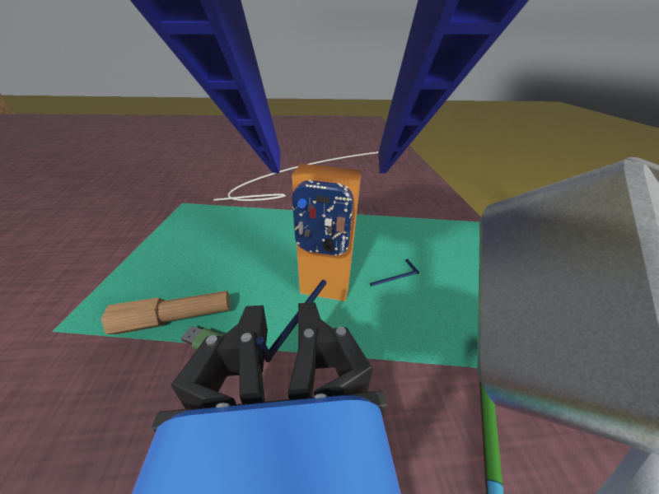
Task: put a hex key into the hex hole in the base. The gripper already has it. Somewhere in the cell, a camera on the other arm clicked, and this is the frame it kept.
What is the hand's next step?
Swing the hex key's tail end 18° right and 10° toward the camera, pivoting on its tip. Move the hex key 5 mm left and 2 mm toward the camera. Then guide it straight in.
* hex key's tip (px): x=324, y=281
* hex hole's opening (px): x=327, y=247
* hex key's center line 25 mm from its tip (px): x=301, y=311
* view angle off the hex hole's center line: 41°
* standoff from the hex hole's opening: 29 mm
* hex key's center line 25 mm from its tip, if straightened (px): x=315, y=314
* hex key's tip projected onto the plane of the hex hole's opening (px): x=333, y=251
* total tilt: 20°
